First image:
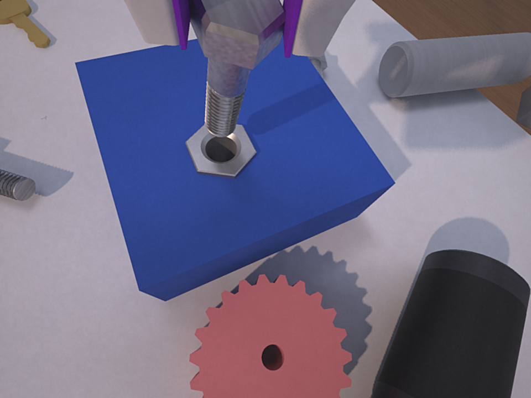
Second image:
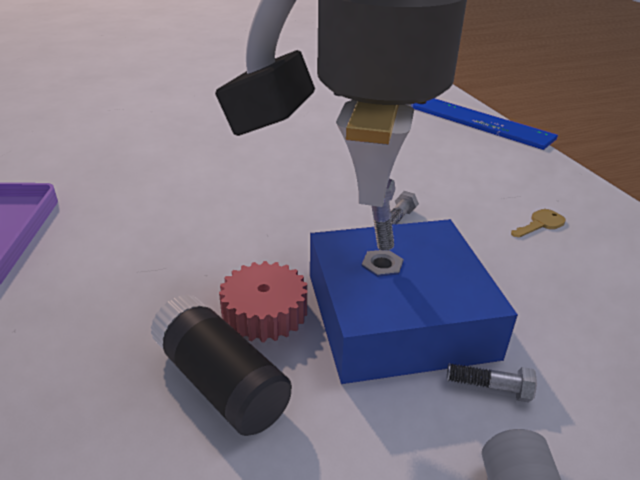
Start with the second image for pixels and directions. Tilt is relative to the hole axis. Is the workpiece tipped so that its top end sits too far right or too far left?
left
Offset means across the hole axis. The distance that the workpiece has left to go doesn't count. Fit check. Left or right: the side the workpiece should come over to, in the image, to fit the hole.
Left
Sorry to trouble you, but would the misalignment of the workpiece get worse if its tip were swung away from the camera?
Yes
